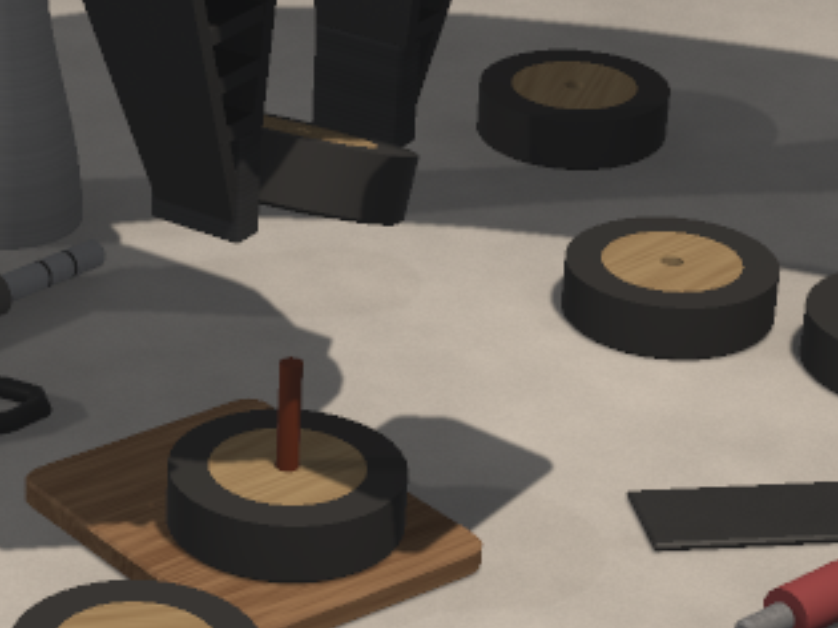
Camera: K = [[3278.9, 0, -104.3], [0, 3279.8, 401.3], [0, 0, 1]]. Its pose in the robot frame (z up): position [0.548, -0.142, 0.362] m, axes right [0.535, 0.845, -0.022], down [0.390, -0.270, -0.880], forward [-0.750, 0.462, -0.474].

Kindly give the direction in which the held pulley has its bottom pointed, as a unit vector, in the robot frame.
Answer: [0.13, -0.35, -0.93]
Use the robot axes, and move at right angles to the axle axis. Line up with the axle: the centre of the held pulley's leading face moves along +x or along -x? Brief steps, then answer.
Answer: Move right ≈ 3.1 mm, along [0.63, 0.77, 0.00]
Move to the far side ≈ -1.6 mm, along [-0.77, 0.63, 0.00]
x: 3.1 × 0.63 + -1.6 × -0.77 = 3.2 mm
Answer: +x
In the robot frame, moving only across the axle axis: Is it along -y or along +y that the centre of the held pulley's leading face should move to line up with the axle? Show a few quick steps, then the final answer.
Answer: Move right ≈ 3.1 mm, along [0.63, 0.77, 0.00]
Move to the far side ≈ -1.6 mm, along [-0.77, 0.63, 0.00]
y: 3.1 × 0.77 + -1.6 × 0.63 = 1.4 mm
Answer: +y
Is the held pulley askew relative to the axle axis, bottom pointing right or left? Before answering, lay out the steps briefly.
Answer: Bottom at (280, 196)
10 mm back along its center line: (293, 142)
If it were straight, that would be at (282, 145)
The difference has a component of 10.6 px right
At about 5.65 px/mm, that's 10.6 / 5.65 = 1.9 mm
Its top leans asin(1.9 / 10) = 11° that way, so its bottom points left
Answer: Left
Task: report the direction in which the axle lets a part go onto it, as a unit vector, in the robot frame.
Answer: [0.00, 0.00, -1.00]
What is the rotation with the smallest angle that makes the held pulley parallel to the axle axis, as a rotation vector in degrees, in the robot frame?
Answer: [21, 8, 0]
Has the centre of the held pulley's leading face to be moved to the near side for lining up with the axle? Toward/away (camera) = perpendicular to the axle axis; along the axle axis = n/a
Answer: Yes
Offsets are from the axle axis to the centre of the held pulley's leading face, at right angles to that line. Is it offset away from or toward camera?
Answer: Away
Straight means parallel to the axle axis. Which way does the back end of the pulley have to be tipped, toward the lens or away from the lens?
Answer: Toward the lens
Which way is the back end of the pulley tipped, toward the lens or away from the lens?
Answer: Away from the lens
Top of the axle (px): (291, 362)
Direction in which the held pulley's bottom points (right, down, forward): [-0.20, 0.96, 0.18]
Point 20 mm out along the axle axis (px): (295, 264)
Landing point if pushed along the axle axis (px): (274, 357)
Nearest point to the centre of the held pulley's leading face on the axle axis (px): (297, 201)
